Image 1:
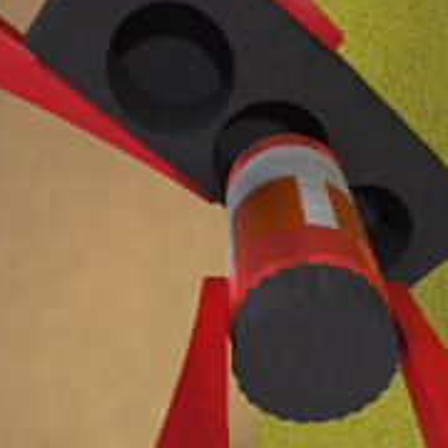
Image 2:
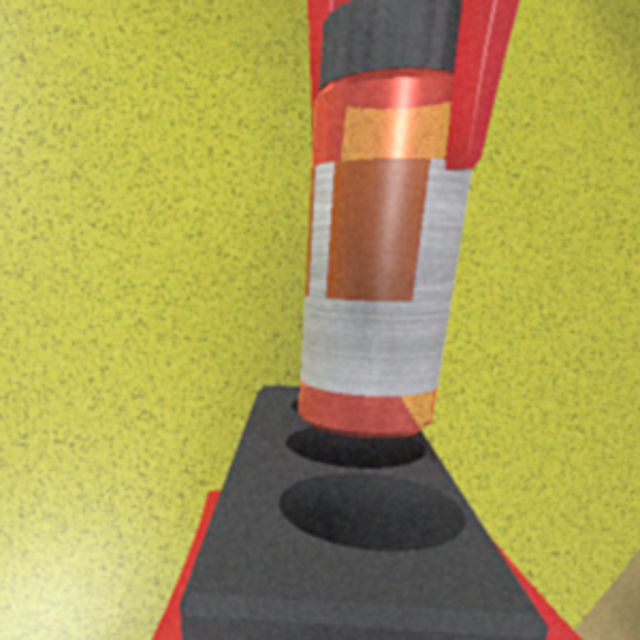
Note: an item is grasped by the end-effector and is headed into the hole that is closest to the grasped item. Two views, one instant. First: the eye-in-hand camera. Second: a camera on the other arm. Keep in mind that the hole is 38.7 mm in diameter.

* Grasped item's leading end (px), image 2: [363, 420]
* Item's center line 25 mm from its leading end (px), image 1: [290, 224]
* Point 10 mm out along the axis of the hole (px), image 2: [358, 409]
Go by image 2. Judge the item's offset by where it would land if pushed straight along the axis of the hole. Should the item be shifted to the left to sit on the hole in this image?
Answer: Yes
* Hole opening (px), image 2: [354, 444]
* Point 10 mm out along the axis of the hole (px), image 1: [273, 172]
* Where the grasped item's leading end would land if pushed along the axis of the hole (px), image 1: [283, 182]
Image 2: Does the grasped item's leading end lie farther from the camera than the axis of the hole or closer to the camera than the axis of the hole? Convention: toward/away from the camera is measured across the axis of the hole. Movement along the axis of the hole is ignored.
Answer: Farther
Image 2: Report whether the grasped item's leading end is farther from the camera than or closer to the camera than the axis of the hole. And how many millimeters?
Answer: 8.6 mm farther
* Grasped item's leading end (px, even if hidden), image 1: [284, 188]
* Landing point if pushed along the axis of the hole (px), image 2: [362, 435]
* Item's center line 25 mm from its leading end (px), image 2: [373, 329]
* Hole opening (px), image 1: [271, 160]
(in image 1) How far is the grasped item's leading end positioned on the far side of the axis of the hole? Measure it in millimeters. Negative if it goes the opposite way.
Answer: 8.3
